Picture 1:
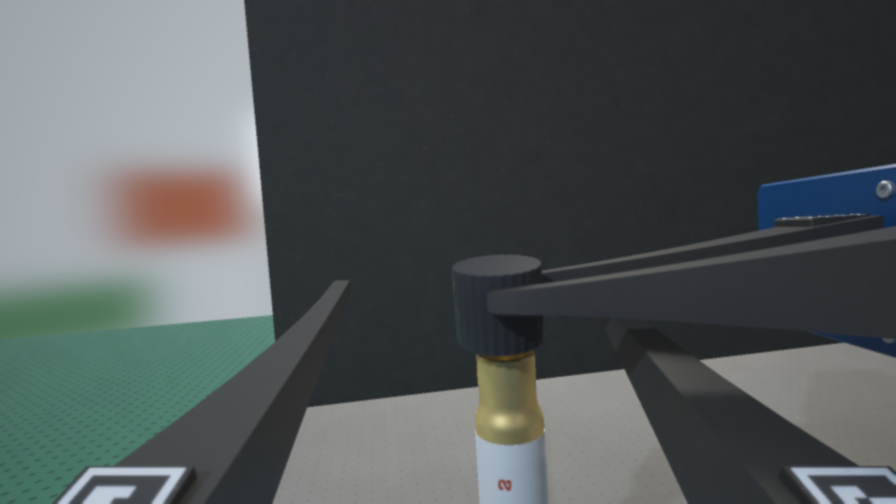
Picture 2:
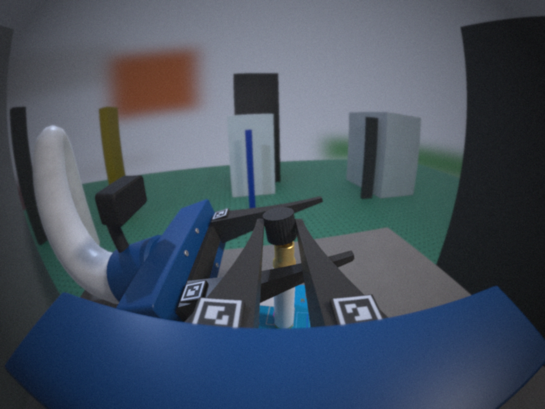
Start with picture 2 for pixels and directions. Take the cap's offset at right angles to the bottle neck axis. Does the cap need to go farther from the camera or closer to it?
Closer to the camera, by 1 mm.
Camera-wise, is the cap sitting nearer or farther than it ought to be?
farther
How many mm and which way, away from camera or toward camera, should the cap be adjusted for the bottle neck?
1 mm toward the camera.
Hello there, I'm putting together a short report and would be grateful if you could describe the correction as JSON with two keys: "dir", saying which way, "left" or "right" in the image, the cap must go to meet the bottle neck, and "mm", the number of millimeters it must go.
{"dir": "right", "mm": 2}
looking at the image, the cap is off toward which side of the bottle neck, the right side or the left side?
the left side
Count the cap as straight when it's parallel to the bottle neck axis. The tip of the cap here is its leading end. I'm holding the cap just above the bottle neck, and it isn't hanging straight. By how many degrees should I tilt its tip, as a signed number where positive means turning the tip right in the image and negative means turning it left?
-8°
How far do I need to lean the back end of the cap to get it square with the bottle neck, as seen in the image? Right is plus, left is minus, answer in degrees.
8°
